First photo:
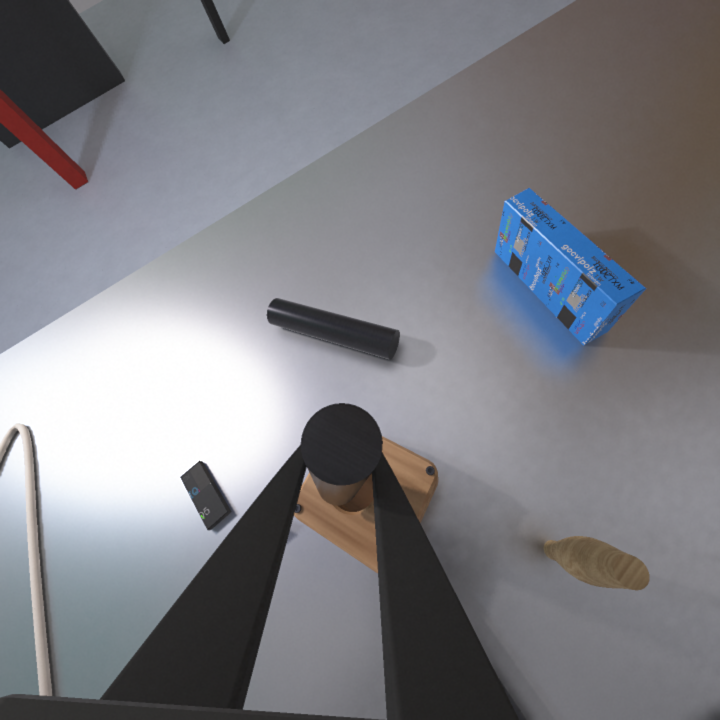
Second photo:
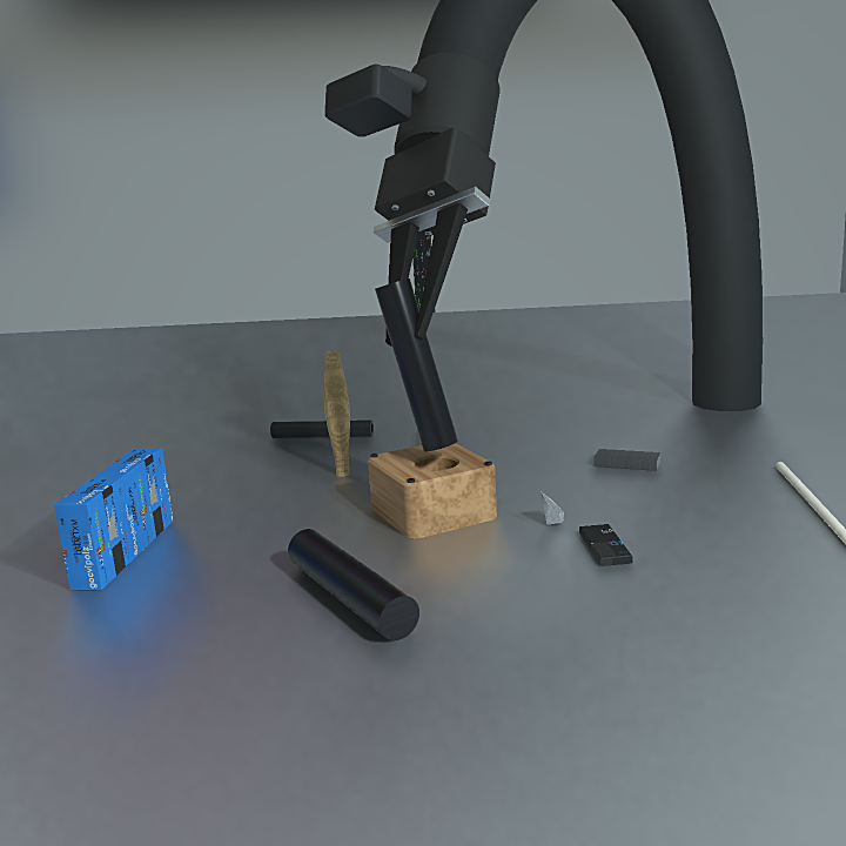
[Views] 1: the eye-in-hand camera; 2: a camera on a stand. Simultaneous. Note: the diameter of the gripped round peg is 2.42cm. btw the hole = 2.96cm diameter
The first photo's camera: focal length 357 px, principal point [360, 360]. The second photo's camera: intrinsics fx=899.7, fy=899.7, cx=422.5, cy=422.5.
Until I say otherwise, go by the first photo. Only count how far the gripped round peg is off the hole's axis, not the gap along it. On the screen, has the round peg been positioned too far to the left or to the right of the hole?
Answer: It has been positioned too far to the left.

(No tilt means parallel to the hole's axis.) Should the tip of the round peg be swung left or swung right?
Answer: It should be swung right.

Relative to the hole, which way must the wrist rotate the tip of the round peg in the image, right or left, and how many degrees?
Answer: Right, 15.6 degrees

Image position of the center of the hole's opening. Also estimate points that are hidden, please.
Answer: [352, 485]

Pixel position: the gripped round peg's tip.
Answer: [338, 483]

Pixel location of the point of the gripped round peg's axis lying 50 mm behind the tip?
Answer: [339, 471]

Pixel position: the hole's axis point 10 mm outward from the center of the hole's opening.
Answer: [348, 484]

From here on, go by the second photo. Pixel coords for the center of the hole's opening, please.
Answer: [435, 462]

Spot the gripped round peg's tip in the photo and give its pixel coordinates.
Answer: [440, 445]

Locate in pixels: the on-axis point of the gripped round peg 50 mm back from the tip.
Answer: [419, 374]

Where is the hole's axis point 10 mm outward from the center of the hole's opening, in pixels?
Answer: [434, 448]

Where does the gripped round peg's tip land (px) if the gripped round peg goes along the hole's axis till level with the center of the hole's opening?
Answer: [441, 464]

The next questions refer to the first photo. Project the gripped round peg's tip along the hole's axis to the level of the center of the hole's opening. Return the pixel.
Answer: [343, 485]

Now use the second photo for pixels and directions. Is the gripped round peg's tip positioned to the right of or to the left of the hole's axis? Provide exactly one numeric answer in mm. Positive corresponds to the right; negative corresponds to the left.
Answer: 4.2

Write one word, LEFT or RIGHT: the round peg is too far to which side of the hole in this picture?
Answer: RIGHT
